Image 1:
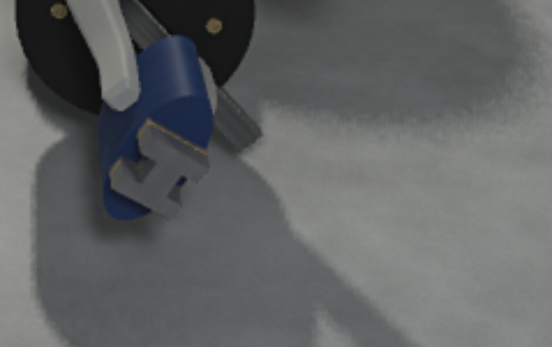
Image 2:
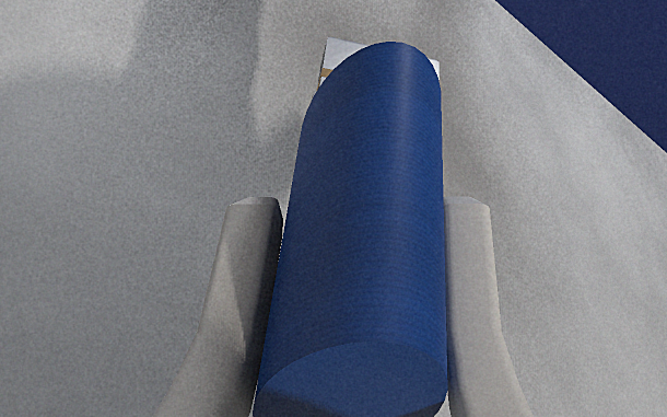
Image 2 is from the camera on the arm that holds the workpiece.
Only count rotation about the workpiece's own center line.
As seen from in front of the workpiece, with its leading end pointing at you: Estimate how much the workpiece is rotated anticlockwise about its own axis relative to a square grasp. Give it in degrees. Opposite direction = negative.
16

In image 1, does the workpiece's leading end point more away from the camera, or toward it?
toward

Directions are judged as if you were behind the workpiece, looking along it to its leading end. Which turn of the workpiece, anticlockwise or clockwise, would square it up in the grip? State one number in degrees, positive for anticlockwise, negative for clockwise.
16
